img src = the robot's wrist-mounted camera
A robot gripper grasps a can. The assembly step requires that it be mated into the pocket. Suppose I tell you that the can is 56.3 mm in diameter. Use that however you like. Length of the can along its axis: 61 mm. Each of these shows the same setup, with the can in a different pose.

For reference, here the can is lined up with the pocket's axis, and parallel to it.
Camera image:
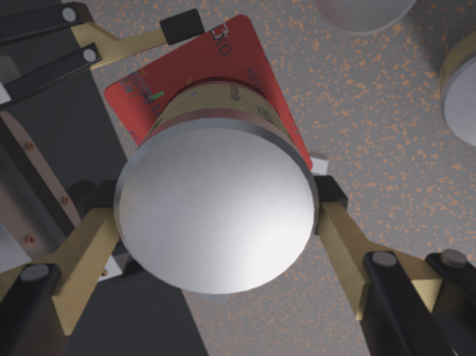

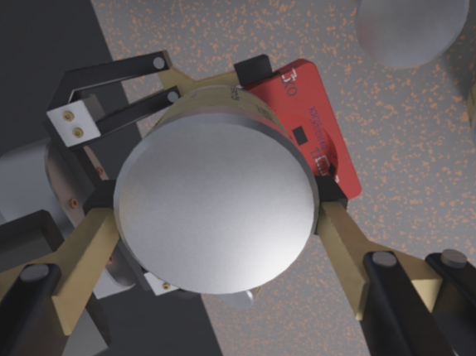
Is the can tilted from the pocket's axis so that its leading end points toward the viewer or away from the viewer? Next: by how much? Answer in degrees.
2° away
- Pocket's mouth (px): [281, 170]
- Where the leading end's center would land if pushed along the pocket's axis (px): [221, 140]

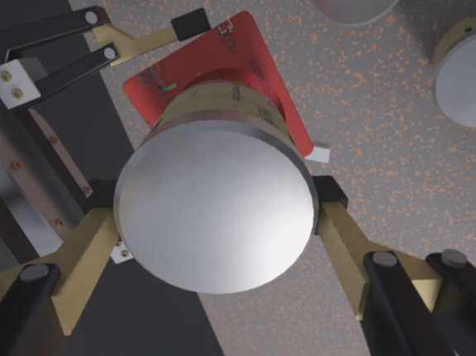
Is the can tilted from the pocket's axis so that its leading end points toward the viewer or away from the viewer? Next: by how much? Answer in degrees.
1° toward
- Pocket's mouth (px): [229, 128]
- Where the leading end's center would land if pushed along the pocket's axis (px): [223, 130]

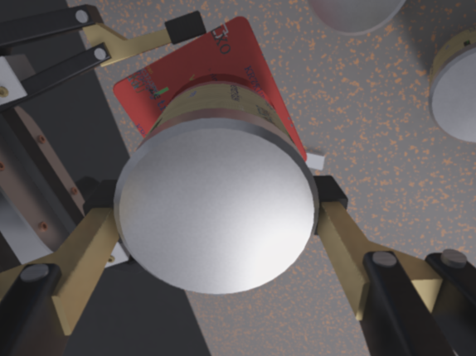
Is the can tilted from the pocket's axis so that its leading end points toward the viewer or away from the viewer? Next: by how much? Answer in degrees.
0°
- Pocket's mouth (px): [221, 135]
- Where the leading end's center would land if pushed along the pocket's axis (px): [221, 134]

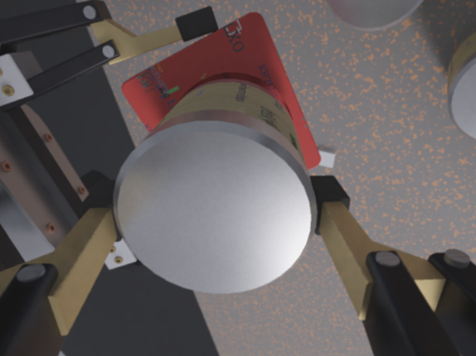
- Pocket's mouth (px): [233, 135]
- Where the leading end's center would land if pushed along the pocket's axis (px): [231, 135]

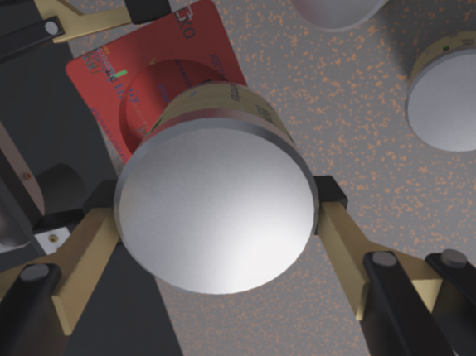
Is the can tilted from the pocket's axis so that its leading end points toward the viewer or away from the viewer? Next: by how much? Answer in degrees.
0°
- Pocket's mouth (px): [183, 125]
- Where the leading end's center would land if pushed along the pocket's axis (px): [221, 138]

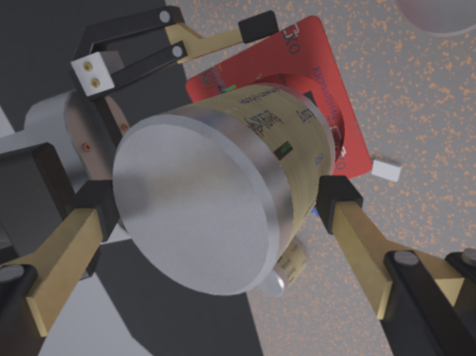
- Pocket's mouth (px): [283, 135]
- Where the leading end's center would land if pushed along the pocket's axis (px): [276, 135]
